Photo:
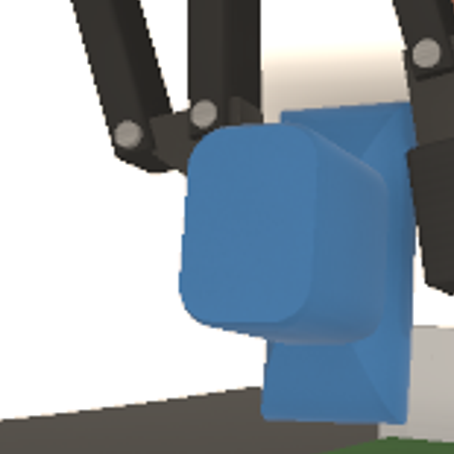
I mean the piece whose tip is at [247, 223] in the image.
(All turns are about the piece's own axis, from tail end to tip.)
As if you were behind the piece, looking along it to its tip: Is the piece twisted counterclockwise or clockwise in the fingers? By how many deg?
Counterclockwise, 10 deg
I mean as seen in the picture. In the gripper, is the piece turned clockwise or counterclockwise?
Clockwise
